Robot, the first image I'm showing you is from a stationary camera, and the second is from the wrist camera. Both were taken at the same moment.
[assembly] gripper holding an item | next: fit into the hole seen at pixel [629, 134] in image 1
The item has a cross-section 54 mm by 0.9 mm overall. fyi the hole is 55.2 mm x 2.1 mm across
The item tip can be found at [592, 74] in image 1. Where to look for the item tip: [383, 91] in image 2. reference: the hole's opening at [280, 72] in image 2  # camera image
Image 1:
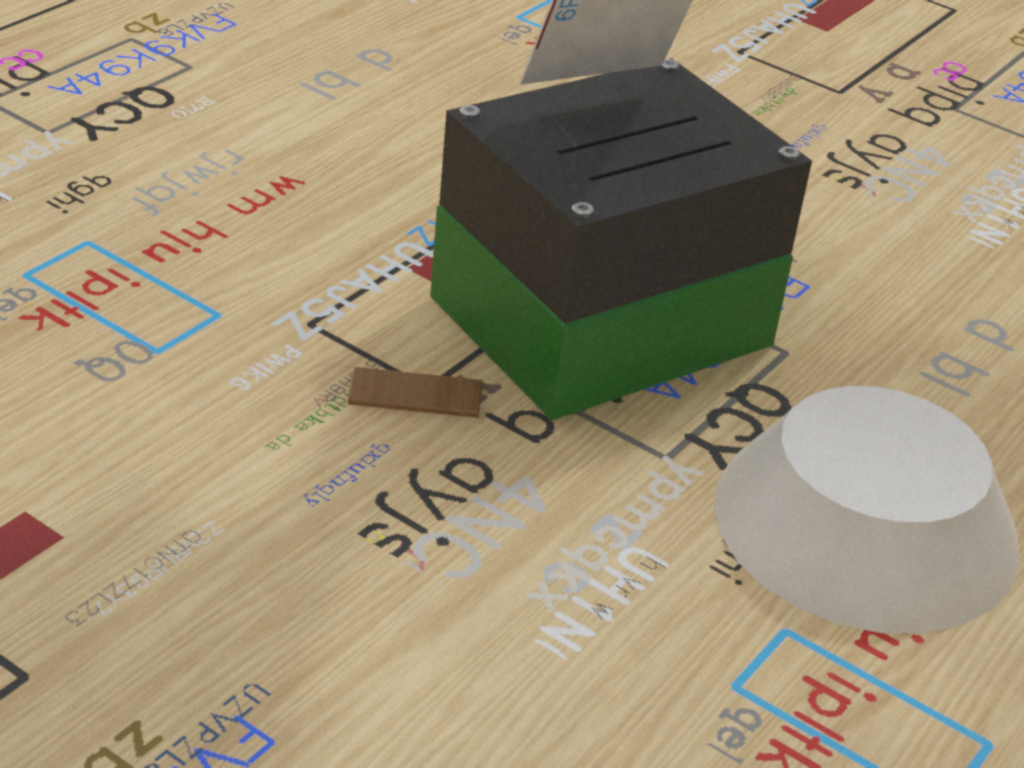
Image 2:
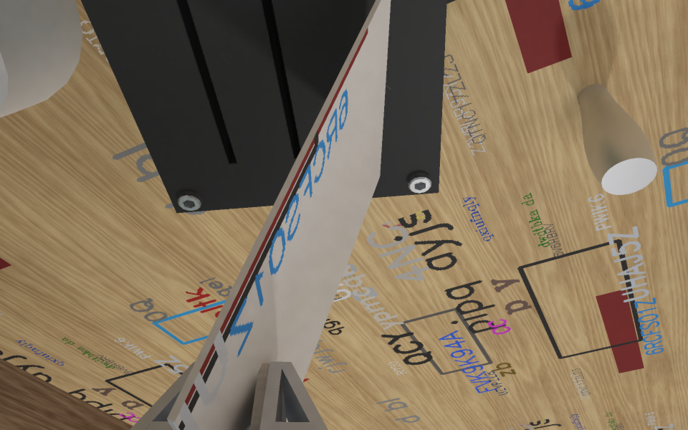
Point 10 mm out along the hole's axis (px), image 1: [633, 107]
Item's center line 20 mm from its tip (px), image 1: [611, 30]
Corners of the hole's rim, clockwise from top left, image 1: [557, 150], [694, 116], [698, 119], [561, 154]
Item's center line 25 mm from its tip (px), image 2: [349, 173]
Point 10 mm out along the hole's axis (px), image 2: [278, 100]
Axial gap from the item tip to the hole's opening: 10.4 mm
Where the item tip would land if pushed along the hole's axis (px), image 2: [380, 62]
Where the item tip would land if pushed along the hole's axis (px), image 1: [588, 102]
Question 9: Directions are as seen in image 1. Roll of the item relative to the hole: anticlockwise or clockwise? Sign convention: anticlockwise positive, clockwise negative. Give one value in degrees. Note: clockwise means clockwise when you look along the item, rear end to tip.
-5
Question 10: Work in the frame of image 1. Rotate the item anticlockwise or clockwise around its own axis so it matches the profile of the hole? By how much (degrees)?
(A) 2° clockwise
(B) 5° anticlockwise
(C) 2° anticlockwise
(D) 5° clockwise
B
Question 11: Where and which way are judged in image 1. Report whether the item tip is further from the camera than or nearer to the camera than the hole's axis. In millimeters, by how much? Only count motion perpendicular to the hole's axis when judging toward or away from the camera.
17.6 mm further
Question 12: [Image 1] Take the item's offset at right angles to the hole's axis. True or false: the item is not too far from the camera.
False
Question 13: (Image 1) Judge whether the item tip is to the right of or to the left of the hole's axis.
Left
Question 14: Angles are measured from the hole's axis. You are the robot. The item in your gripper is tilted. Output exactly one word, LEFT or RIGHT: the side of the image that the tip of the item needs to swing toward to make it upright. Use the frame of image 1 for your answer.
RIGHT
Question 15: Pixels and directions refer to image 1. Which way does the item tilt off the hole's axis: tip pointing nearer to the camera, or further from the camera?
Further
